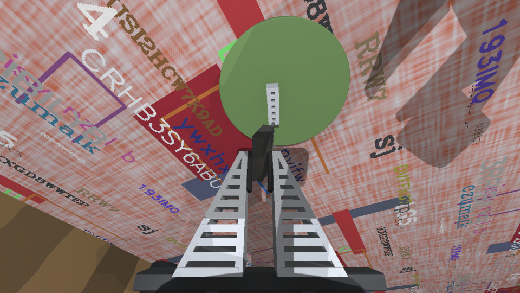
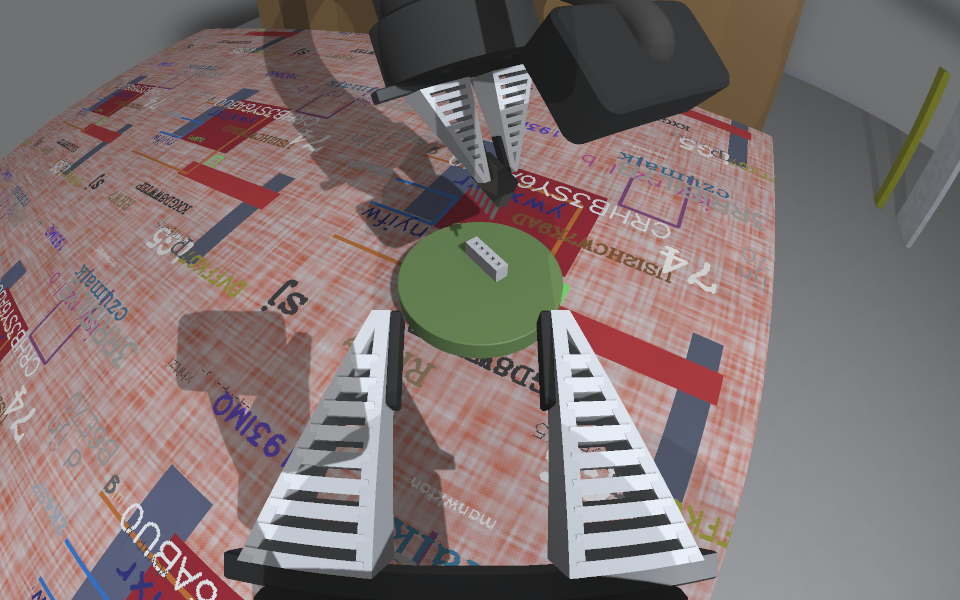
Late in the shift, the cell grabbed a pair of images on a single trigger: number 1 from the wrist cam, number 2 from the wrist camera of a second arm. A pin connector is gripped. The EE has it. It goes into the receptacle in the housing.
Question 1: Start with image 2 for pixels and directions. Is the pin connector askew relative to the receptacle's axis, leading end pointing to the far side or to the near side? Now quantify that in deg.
6 degrees to the near side
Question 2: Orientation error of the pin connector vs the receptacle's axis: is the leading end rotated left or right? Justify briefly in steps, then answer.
Leading end at x=480, y=206
20 mm back along its center line: x=495, y=176
If it were straight, that would be at x=481, y=175
The difference has a component of 13.8 px right
At about 1.97 px/mm, that's 13.8 / 1.97 = 7.0 mm
Its tail end leans asin(7.0 / 20) = 20° that way, so its leading end points left
=> left
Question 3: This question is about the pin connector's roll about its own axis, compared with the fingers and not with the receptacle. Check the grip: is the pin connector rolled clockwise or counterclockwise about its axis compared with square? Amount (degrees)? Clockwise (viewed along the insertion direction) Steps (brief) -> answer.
Across its leading end, its midline runs from x=470, y=194 to x=491, y=219
Square in the fingers, that would run from x=470, y=194 to x=492, y=219
So it's rolled about 1° clockwise
=> 1 degree clockwise
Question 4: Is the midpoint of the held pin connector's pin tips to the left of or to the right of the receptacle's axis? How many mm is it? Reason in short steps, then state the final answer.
Leading end at x=480, y=206, receptacle at x=486, y=252
Gap along the axis ≈ 27.6 mm
Pushed straight in, it lands at x=480, y=244
Its miss has a component of 6.2 px left
Scale that way ≈ 1.76 px/mm
Offset = 6.2 / 1.76 = 3.5 mm
=> 3.5 mm left
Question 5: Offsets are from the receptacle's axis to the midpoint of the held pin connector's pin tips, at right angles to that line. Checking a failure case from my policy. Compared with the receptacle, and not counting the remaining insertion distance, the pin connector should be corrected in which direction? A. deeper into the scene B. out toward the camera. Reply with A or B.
B
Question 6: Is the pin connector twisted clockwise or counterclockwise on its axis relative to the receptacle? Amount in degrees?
5 degrees clockwise
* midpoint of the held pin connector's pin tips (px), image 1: x=272, y=138
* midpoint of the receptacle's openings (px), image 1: x=273, y=107
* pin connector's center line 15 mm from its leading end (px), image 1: x=264, y=150
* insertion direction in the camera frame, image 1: [0.02, -0.60, 0.80]
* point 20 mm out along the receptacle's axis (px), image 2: x=487, y=226
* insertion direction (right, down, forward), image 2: [0.00, 0.64, 0.77]
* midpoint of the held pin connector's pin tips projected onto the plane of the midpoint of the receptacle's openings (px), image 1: x=271, y=117
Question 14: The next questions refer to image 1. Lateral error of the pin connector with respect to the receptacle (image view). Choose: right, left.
Left
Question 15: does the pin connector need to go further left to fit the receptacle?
no
